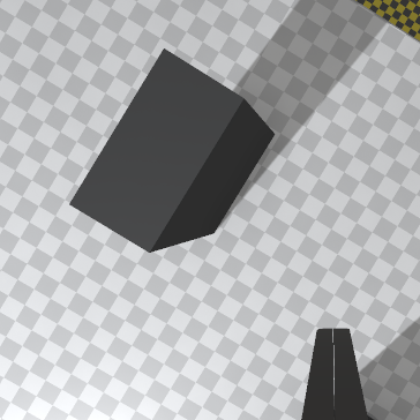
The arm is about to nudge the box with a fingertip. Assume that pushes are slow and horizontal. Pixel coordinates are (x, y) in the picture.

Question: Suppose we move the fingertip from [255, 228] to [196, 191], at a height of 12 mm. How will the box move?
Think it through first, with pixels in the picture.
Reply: In the picture, it goes mostly left.
The center of mass is at [194, 161]. Projected to the push's height, it's at [213, 166].
The push's line passes below the center of mass.
Pushing left, below the center of mass, turns it clockwise.
Answer: It slides, and turns clockwise by about 30° (seen from above).
